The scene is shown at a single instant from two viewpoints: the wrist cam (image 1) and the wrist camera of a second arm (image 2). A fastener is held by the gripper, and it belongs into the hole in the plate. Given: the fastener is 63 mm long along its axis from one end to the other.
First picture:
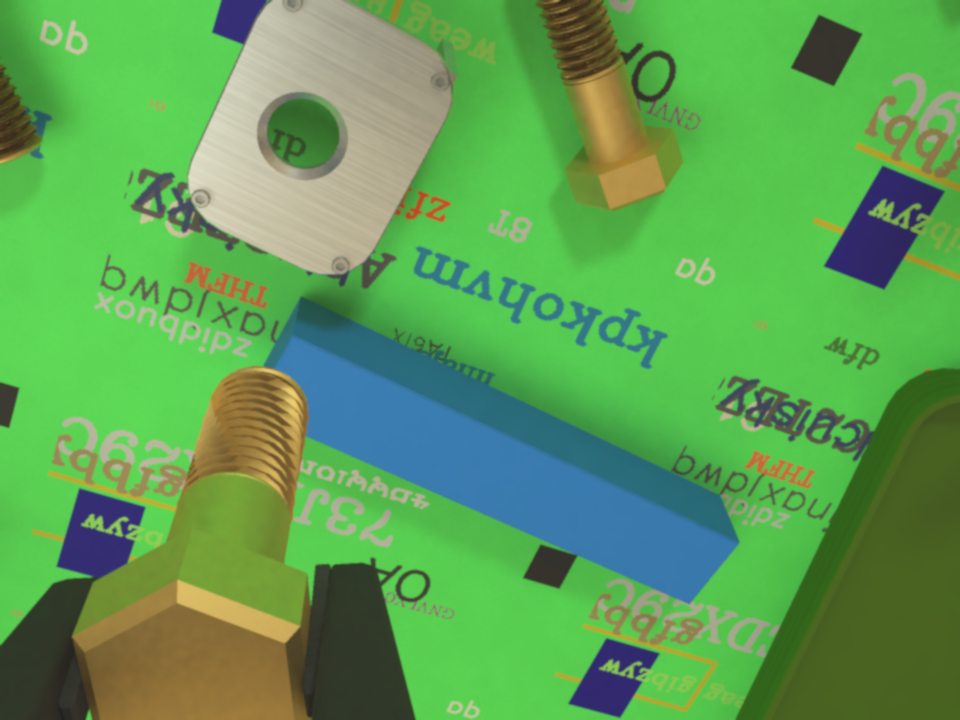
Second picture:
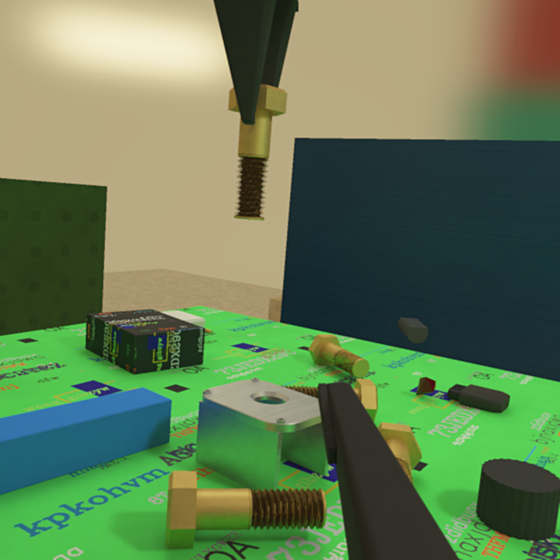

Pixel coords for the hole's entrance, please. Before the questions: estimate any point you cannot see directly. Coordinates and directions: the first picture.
[302, 136]

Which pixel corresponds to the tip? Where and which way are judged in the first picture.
[260, 406]

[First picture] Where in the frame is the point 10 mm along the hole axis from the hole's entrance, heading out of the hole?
[298, 150]

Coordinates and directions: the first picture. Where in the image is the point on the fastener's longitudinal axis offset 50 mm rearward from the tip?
[211, 614]

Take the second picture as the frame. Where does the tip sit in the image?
[249, 219]

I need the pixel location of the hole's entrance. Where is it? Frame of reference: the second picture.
[269, 397]

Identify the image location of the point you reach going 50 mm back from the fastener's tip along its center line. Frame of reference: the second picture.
[256, 115]

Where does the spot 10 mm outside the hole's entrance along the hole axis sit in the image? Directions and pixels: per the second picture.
[271, 378]

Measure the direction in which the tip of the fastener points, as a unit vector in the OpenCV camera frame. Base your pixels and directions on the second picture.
[-0.08, 0.99, 0.13]

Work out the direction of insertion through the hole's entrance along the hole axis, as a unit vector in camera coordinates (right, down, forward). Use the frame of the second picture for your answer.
[-0.08, 0.99, 0.13]

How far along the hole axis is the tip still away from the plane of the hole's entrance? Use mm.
89.3 mm

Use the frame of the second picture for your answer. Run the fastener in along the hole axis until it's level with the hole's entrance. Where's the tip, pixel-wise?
[236, 392]

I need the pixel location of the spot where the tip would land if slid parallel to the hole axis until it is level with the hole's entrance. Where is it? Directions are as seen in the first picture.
[307, 211]

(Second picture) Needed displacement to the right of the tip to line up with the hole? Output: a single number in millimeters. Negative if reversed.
17.1

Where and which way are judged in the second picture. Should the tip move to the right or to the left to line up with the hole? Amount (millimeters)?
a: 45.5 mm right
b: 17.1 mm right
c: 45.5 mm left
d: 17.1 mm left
b

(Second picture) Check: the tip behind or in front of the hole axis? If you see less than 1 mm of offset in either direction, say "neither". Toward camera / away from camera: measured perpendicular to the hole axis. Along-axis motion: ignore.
behind

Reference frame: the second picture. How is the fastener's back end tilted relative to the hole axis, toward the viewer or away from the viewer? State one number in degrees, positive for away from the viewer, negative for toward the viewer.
0
